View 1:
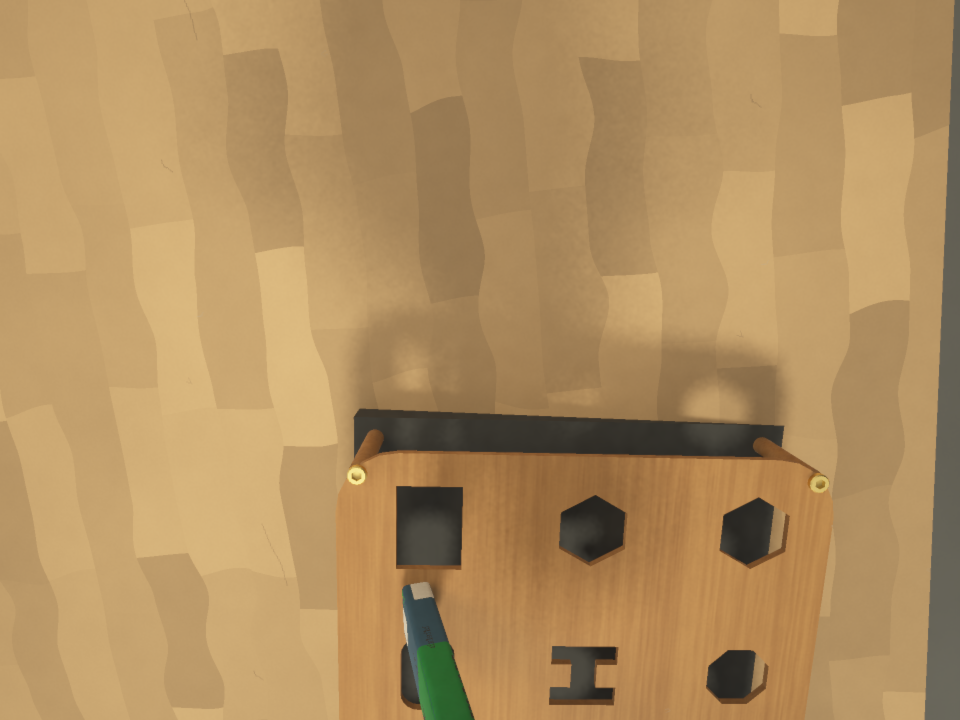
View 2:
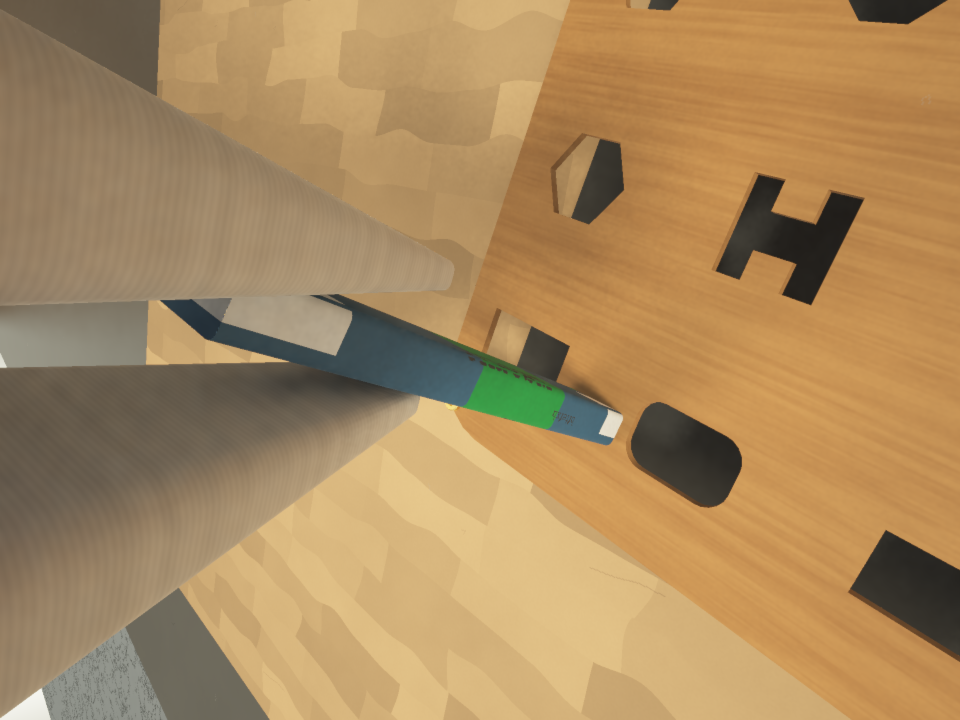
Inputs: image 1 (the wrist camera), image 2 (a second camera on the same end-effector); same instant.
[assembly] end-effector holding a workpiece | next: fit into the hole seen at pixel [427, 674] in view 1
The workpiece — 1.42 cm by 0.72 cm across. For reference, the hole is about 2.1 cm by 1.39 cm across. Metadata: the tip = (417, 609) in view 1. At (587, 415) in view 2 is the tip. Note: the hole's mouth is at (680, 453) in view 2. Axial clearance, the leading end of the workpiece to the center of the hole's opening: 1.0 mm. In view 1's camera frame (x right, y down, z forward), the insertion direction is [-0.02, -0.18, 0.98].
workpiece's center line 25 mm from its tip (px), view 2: (523, 393)

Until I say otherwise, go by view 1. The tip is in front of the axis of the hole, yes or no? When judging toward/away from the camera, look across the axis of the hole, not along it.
yes

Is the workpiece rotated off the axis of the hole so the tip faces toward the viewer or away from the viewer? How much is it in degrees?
2° away

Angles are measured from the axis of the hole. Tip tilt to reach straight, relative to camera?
2° toward the camera.
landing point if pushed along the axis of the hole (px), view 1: (417, 606)
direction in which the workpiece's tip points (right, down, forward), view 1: [-0.26, -0.17, 0.95]
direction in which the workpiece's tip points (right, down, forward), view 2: [0.58, 0.22, 0.78]
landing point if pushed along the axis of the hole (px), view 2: (590, 415)

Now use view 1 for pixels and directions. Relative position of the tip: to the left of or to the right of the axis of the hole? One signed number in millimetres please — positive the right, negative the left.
-4.4

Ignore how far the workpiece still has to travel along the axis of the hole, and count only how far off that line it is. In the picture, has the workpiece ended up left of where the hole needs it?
Yes
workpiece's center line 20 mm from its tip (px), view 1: (431, 660)

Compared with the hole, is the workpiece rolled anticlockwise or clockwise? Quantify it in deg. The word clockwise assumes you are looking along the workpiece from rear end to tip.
3° anticlockwise

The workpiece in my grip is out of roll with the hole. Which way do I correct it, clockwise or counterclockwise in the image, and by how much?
Clockwise, by 3°.

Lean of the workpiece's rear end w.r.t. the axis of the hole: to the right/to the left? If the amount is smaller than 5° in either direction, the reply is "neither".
right

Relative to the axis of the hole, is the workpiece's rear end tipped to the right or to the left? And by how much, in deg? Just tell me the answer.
13° right
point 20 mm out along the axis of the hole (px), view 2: (627, 467)

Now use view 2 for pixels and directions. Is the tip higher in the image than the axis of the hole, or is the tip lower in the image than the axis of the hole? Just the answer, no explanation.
higher

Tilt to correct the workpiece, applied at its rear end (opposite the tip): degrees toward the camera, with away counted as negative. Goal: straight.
-8°
